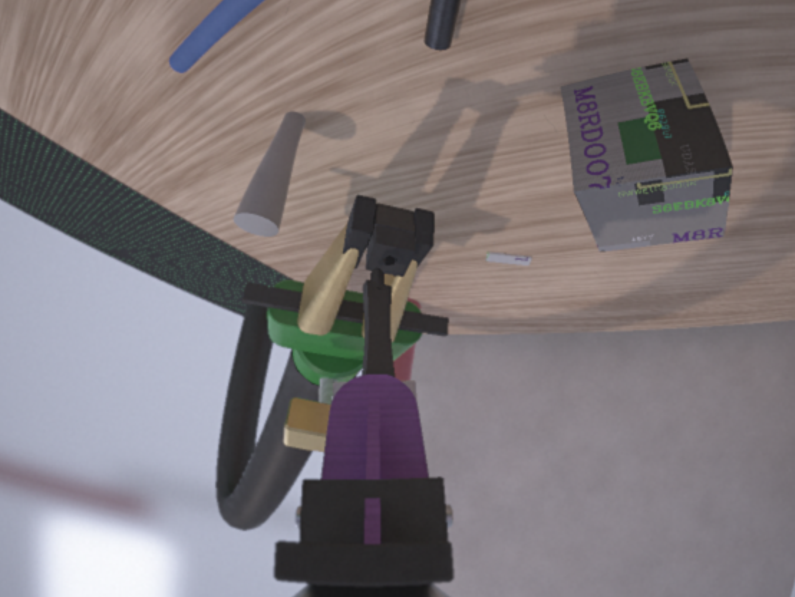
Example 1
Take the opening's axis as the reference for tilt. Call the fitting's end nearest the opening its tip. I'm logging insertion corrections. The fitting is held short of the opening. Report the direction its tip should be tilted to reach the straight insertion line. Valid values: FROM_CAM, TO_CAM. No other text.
TO_CAM

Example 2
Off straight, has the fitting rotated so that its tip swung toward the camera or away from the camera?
Away from the camera

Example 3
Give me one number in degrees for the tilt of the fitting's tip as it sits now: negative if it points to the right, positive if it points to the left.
+2°

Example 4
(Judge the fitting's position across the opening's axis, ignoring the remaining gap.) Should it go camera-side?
Yes.

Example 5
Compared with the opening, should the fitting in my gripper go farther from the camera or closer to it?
It should go closer to the camera.

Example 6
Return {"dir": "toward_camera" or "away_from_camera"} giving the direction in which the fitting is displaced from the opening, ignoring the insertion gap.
{"dir": "away_from_camera"}

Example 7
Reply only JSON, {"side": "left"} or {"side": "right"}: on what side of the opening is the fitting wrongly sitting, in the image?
{"side": "left"}

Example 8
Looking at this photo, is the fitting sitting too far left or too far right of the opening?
It's sitting too far left.
